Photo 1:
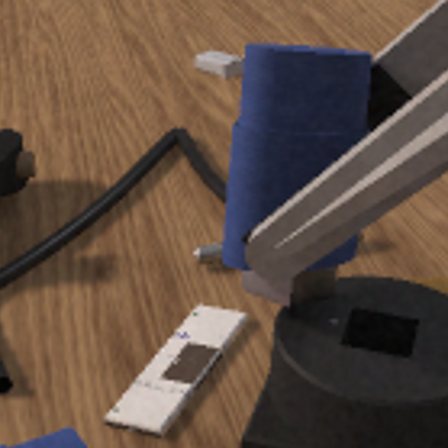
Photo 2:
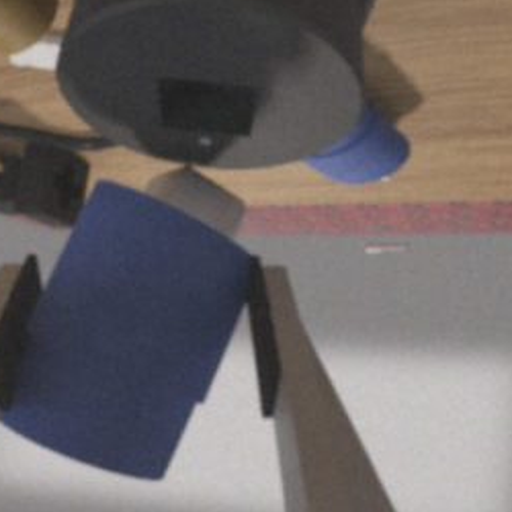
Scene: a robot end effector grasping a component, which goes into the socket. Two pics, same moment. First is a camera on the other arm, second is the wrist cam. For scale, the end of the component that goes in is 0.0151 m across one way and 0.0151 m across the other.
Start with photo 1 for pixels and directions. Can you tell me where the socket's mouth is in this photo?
(380, 332)
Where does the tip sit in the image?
(287, 295)
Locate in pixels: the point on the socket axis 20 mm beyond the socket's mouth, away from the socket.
(392, 256)
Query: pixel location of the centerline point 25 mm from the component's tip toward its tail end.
(298, 187)
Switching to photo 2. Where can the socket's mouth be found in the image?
(207, 109)
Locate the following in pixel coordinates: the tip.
(199, 186)
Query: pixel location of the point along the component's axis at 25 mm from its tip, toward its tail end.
(148, 302)
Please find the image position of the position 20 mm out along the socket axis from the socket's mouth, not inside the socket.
(193, 224)
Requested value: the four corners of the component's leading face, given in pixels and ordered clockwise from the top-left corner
(157, 174), (188, 164), (243, 199), (208, 205)
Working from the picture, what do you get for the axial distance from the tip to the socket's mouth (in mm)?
5 mm
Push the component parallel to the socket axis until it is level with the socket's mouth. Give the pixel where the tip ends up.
(201, 165)
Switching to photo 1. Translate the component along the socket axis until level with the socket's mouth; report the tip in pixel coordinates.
(285, 312)
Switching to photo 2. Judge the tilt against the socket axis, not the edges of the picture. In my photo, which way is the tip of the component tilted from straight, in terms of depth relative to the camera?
Toward the camera
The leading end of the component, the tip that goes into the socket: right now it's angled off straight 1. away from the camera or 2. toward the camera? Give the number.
2
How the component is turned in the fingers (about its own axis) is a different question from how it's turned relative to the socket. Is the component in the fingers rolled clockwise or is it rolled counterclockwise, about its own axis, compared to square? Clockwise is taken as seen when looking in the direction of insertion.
Clockwise
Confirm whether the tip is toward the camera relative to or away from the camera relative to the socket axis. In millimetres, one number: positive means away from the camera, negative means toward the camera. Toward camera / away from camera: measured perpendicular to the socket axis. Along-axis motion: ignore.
22
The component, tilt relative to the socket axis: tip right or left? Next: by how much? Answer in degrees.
Right, 16°
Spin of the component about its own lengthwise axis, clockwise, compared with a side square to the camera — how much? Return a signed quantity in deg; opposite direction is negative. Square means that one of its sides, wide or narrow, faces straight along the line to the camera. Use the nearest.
24
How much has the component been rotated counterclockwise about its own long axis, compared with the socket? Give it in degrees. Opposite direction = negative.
-31
